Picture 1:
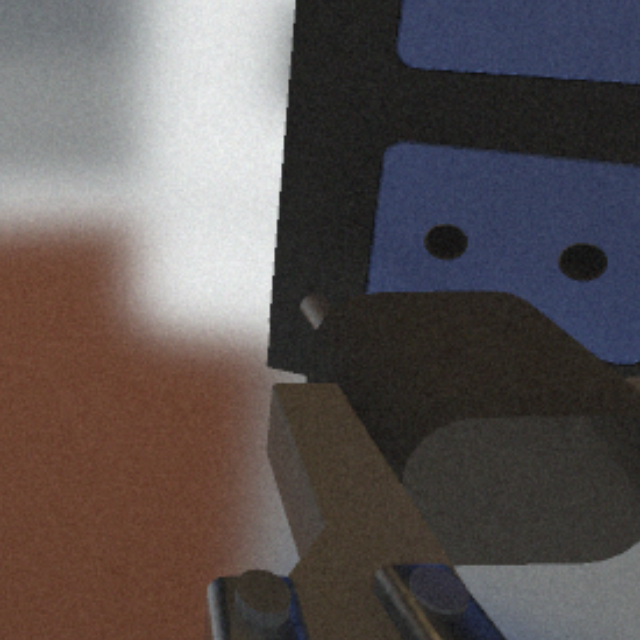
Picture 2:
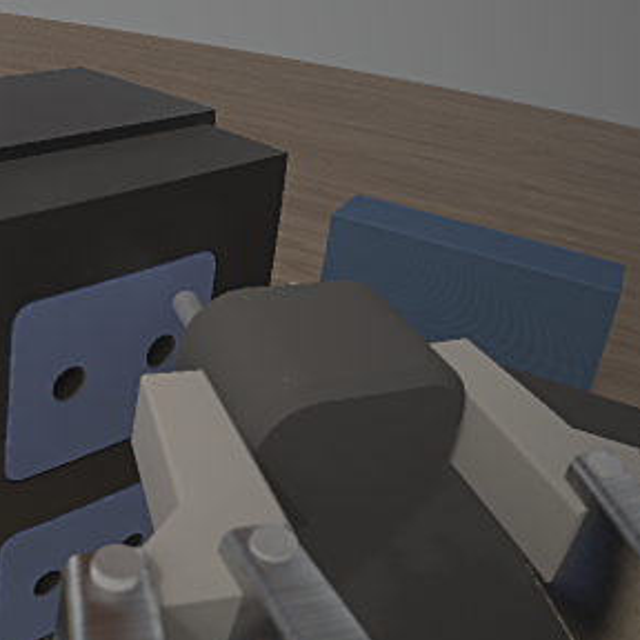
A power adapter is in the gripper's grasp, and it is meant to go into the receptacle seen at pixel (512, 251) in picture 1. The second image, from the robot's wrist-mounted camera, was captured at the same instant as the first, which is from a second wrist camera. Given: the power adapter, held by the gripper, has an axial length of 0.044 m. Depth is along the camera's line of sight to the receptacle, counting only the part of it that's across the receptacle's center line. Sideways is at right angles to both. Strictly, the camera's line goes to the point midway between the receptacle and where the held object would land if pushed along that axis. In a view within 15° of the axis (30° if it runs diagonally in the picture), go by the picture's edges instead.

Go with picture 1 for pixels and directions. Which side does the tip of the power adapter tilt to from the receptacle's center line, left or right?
Left

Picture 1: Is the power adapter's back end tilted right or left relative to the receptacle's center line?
Right

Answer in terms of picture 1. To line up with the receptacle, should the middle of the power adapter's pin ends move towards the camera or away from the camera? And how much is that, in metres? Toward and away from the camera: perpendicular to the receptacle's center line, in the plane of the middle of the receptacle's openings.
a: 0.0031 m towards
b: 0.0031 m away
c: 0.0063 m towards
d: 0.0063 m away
c

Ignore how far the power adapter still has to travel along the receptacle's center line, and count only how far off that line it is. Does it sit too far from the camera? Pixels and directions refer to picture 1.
Yes.

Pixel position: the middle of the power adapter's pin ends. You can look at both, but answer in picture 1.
(370, 302)

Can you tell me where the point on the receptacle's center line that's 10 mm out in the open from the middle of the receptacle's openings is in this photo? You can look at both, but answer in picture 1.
(519, 279)

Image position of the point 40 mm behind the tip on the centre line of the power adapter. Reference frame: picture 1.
(511, 468)

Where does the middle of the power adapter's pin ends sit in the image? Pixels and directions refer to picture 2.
(237, 297)

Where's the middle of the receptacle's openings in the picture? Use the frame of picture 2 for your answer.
(117, 367)

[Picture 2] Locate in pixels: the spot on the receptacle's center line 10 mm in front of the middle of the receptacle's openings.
(156, 396)

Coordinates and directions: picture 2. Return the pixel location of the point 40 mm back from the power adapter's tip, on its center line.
(344, 441)

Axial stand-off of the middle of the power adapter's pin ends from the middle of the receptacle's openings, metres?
0.0063 m

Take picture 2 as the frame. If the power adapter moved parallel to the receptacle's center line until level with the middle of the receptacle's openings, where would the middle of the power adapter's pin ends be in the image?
(211, 283)

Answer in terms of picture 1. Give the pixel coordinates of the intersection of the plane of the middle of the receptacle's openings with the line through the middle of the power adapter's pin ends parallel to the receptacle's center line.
(371, 285)

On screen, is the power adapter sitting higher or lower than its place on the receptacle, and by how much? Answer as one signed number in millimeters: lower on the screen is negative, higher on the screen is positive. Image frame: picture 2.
+20.0 mm

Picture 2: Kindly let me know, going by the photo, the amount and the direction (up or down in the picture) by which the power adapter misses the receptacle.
Up, 20.0 mm
